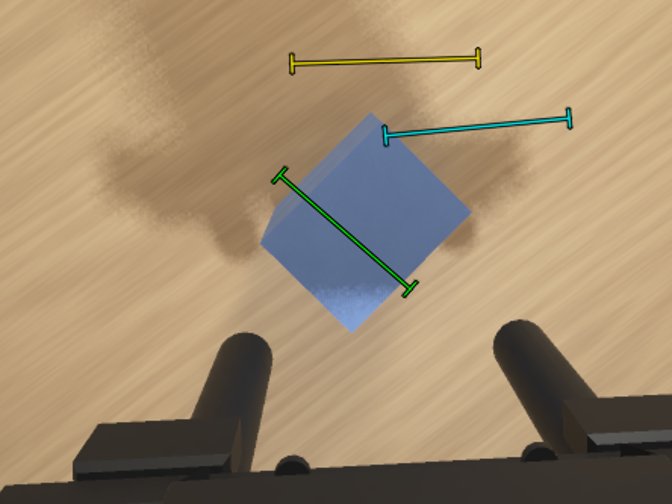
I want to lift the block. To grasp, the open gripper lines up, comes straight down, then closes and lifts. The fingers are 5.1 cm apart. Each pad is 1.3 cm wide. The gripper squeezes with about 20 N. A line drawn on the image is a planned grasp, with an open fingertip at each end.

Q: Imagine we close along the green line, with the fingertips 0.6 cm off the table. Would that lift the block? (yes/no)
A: yes
